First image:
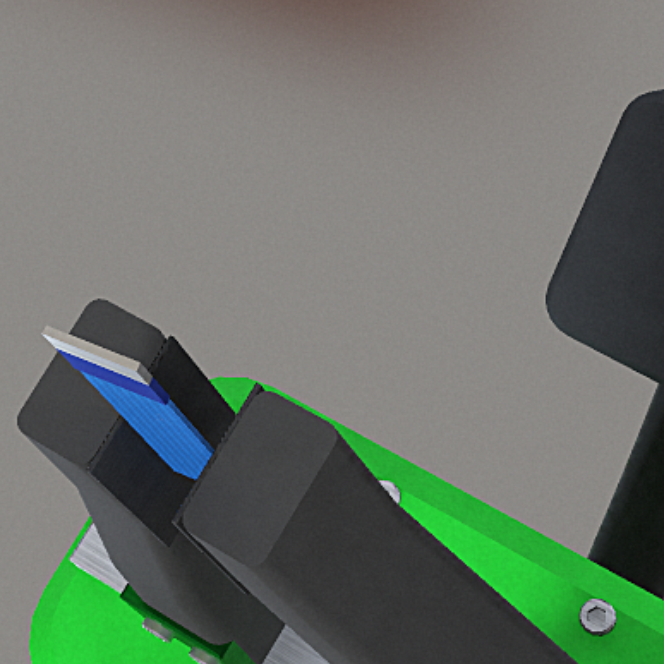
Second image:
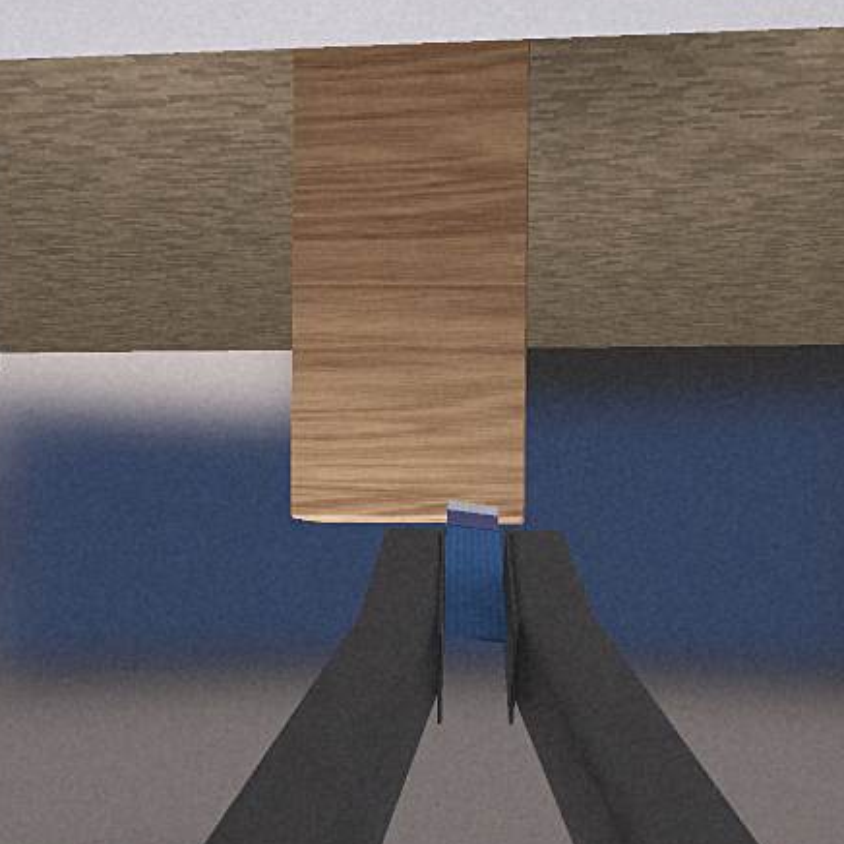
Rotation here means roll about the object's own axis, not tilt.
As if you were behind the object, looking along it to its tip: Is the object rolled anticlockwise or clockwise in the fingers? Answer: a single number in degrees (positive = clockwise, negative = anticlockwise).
7
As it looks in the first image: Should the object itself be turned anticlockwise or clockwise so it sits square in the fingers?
Clockwise
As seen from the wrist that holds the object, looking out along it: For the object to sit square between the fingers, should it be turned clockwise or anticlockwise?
Anticlockwise
